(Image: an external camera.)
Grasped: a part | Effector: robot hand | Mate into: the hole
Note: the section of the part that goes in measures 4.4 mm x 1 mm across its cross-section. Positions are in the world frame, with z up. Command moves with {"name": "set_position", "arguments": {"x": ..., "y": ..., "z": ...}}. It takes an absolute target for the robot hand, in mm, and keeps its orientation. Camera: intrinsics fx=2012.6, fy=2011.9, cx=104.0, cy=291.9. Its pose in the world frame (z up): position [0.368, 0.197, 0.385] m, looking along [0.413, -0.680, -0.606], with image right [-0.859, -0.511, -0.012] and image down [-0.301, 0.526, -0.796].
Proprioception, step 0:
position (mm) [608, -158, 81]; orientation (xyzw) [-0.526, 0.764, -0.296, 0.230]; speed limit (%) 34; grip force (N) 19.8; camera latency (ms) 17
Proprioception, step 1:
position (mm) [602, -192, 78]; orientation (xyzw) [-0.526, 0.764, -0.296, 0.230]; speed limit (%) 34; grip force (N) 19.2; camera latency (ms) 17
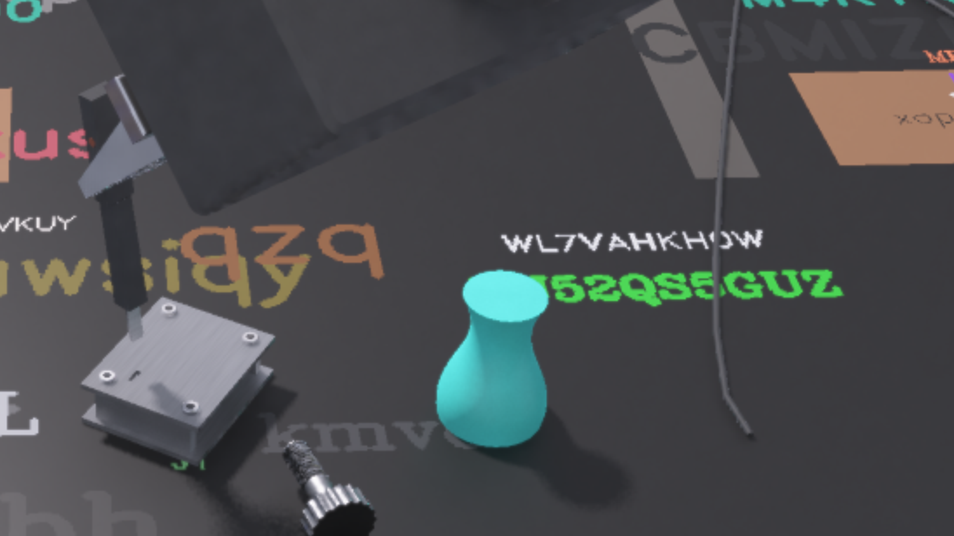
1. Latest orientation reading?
[-0.526, 0.764, -0.296, 0.230]
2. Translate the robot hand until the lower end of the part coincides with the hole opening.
{"name": "set_position", "arguments": {"x": 601, "y": -189, "z": 67}}
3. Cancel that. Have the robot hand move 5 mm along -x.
{"name": "set_position", "arguments": {"x": 597, "y": -192, "z": 78}}
